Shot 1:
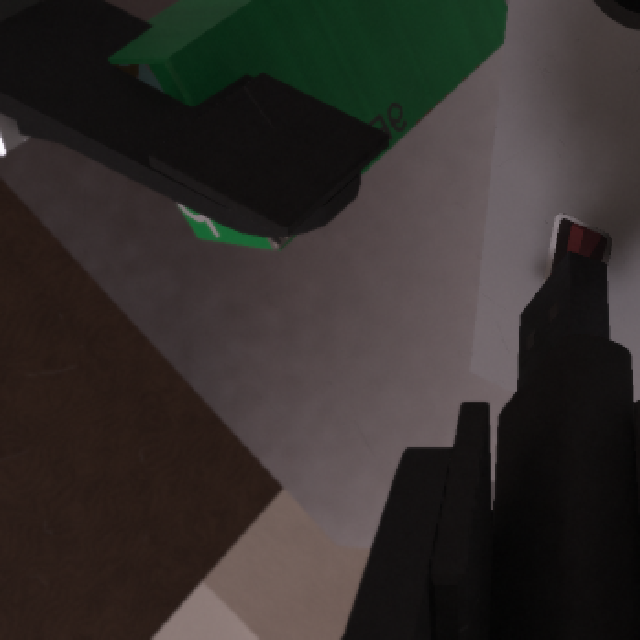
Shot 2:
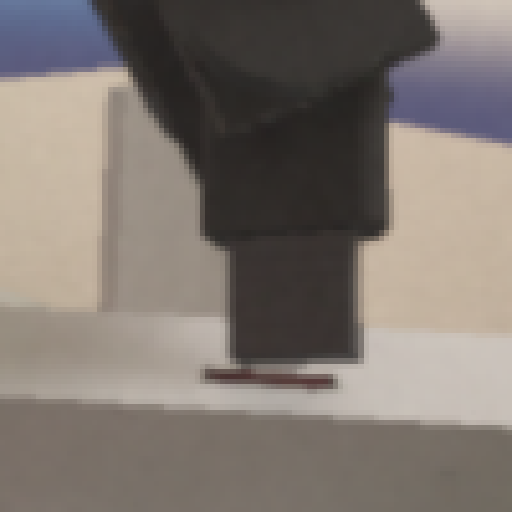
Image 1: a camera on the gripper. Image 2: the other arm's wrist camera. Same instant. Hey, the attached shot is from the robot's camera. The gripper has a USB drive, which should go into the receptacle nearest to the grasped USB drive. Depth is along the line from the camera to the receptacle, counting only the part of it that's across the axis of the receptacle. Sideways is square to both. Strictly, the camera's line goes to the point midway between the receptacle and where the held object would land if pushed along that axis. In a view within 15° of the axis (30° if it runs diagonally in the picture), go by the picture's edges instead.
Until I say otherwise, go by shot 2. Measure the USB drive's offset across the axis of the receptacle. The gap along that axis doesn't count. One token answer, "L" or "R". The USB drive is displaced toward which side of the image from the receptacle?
R

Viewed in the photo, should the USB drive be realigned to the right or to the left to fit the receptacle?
Left

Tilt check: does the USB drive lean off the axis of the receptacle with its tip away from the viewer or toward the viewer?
Toward

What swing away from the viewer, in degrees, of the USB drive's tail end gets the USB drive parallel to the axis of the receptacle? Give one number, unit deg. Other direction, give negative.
-25

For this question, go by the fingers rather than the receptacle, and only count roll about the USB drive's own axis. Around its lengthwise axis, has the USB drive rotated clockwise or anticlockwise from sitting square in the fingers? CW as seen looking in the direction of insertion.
Clockwise

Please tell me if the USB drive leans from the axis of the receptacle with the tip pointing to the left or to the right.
Right

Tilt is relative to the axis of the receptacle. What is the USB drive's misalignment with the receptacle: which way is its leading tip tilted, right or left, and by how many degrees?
Right, 4 degrees

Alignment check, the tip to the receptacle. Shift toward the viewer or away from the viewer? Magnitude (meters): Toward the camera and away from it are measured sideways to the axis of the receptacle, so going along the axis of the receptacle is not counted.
0.0003 m away

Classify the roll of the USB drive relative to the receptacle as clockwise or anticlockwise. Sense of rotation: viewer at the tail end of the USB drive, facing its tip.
Clockwise

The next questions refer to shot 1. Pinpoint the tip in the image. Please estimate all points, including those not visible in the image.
x=562, y=288

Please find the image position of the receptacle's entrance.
x=576, y=265

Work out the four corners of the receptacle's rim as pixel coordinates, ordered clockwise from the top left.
x=561, y=216, x=608, y=236, x=590, y=310, x=547, y=291

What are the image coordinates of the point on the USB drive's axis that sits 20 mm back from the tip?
x=562, y=457

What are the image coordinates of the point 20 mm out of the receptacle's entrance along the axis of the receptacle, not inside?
x=487, y=412

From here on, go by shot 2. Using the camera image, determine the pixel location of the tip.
x=295, y=361

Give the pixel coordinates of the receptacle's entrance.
x=270, y=378

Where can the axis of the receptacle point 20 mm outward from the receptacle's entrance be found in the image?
x=285, y=167

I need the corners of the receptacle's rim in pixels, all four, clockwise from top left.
x=202, y=367, x=335, y=375, x=340, y=390, x=202, y=382

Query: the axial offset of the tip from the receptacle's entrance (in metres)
0.0019

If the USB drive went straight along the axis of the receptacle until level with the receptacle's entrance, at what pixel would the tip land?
x=293, y=381

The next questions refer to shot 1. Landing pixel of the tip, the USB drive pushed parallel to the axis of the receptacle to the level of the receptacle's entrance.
x=569, y=276

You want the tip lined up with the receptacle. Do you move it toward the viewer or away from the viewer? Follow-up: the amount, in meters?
0.0023 m toward

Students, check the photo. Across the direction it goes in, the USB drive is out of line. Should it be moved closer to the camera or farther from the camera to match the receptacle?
Closer
